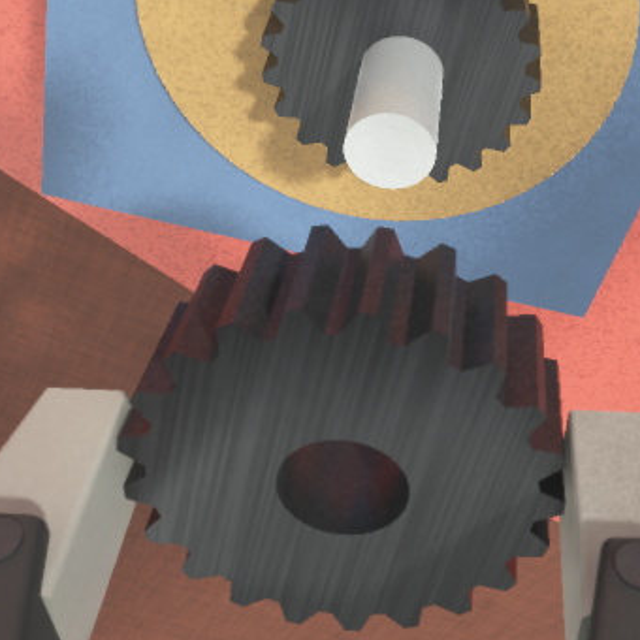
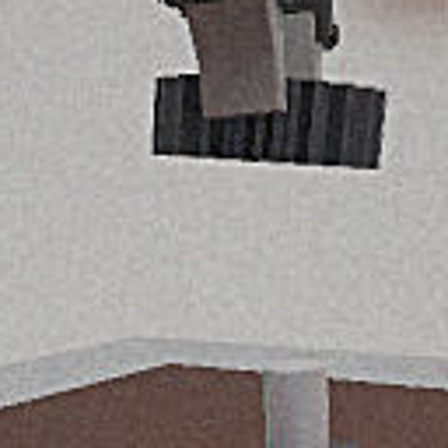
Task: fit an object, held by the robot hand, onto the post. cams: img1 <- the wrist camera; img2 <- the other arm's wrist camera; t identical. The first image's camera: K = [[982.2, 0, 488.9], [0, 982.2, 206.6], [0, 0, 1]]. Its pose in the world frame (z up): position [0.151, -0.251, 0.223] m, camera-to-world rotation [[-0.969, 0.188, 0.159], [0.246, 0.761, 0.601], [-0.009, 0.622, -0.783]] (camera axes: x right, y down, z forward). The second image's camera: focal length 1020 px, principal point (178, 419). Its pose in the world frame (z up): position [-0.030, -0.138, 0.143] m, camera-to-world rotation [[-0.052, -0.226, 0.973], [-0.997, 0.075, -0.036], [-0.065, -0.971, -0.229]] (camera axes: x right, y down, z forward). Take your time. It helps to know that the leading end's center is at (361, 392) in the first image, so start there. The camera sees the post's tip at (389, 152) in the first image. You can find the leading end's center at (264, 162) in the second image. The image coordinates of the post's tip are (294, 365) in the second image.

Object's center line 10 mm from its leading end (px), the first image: (349, 454)
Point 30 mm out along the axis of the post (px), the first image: (369, 288)
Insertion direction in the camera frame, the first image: [0.01, -0.62, 0.78]
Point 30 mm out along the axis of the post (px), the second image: (289, 225)
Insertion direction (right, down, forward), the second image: [0.07, 0.97, 0.23]
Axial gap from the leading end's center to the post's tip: 43.1 mm
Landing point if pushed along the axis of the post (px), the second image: (273, 366)
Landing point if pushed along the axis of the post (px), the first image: (392, 176)
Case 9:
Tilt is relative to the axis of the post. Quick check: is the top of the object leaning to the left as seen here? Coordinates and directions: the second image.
No.
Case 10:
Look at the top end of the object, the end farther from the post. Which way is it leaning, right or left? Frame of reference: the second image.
Right
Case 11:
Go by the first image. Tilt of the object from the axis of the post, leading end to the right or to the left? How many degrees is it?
2.1 degrees right
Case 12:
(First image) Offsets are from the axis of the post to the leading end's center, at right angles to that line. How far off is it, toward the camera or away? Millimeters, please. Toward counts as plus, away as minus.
-4.5 mm
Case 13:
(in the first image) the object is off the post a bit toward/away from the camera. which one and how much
away, 4.5 mm
